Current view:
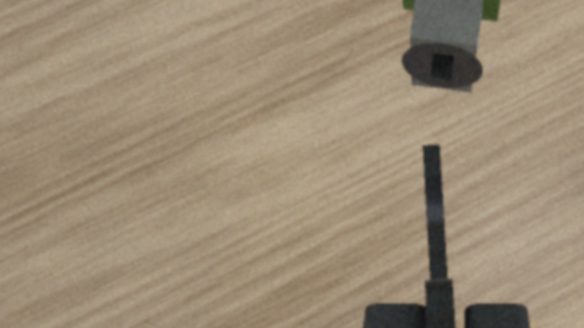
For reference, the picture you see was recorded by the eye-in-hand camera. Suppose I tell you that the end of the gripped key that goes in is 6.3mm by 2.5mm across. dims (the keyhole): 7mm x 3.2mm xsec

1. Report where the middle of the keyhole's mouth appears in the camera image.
(442, 66)
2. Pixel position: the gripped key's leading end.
(431, 147)
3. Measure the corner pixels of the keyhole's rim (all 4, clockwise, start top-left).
(431, 52), (453, 55), (452, 79), (431, 77)
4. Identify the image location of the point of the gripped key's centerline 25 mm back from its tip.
(441, 319)
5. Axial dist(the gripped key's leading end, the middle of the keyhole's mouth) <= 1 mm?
no
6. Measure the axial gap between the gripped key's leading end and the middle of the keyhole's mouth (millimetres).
15 mm
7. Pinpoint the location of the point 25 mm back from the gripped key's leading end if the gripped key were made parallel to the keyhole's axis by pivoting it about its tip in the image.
(407, 318)
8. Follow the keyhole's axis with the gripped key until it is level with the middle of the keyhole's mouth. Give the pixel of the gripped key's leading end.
(444, 52)
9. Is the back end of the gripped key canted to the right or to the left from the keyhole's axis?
right
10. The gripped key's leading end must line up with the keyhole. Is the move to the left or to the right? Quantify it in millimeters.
0 mm
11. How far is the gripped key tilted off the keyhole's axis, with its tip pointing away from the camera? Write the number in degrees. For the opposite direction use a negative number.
1
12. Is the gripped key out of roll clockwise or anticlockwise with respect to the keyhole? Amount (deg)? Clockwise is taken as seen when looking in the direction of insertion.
anticlockwise, 2 deg
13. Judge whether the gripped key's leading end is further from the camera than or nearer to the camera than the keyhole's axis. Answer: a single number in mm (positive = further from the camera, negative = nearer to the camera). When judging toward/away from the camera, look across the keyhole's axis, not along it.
-4
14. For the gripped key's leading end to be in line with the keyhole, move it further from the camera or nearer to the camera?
further
